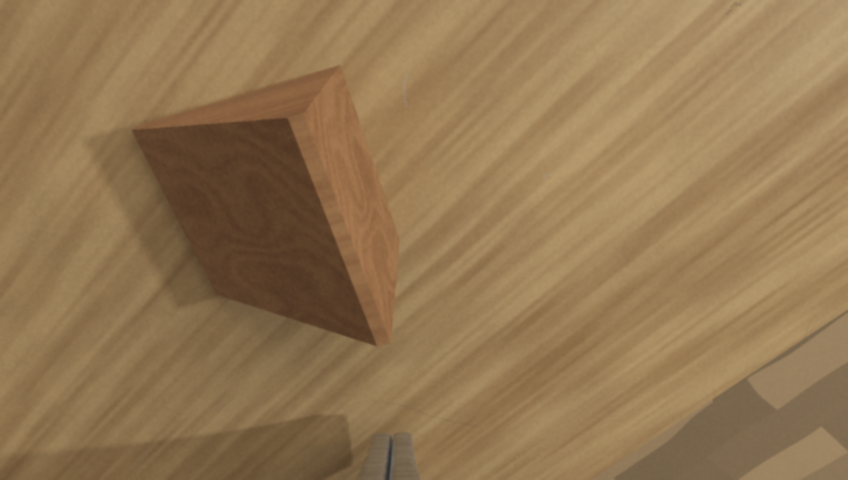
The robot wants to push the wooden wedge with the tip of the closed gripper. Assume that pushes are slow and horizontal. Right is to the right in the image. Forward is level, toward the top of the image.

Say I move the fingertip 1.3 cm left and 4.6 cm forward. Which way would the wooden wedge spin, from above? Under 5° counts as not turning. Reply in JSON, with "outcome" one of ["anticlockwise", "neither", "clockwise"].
{"outcome": "neither"}
